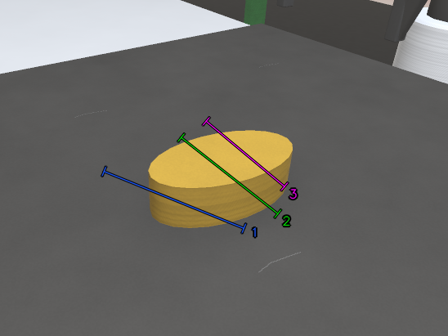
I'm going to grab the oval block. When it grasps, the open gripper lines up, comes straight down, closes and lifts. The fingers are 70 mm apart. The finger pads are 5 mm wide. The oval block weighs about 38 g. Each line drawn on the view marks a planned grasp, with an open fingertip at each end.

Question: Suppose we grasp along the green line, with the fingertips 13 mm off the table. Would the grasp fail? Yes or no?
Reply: No
